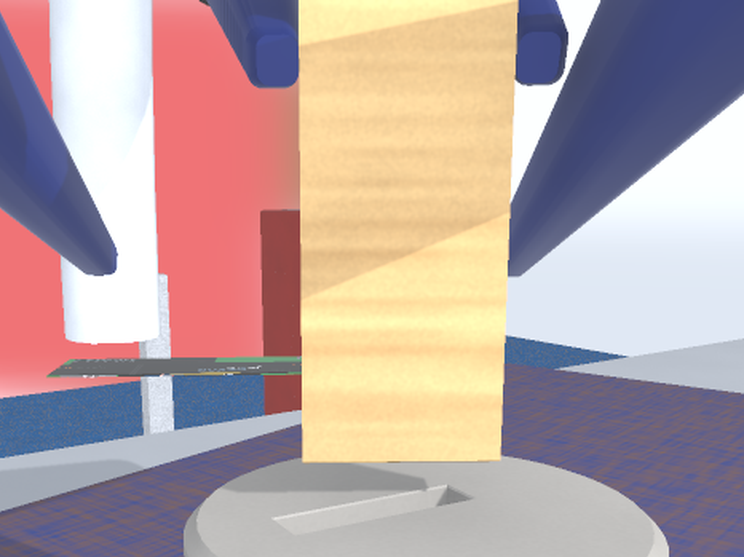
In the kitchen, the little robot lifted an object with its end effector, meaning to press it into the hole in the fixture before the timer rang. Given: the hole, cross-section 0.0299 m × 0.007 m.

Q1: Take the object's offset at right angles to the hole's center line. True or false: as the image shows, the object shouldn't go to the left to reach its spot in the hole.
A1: False

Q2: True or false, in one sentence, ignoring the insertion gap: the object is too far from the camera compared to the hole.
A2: True, it is too far from the camera.

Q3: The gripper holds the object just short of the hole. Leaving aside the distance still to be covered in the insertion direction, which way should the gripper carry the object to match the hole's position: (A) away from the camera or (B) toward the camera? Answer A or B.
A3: B

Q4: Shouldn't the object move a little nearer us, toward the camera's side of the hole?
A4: Yes
